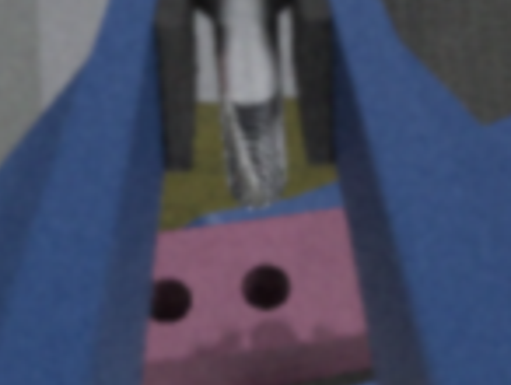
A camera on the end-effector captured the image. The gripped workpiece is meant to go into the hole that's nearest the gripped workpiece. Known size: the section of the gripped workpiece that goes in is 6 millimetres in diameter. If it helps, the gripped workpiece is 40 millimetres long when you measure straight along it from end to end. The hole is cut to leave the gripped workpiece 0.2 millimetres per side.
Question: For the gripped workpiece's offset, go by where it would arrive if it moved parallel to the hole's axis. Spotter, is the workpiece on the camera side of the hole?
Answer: Yes
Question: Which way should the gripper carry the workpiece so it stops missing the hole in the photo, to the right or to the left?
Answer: It should carry it to the right.
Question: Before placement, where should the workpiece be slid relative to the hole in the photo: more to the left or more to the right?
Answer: It should be slid more to the right.
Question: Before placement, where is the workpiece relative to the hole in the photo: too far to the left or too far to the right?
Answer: It's too far to the left.
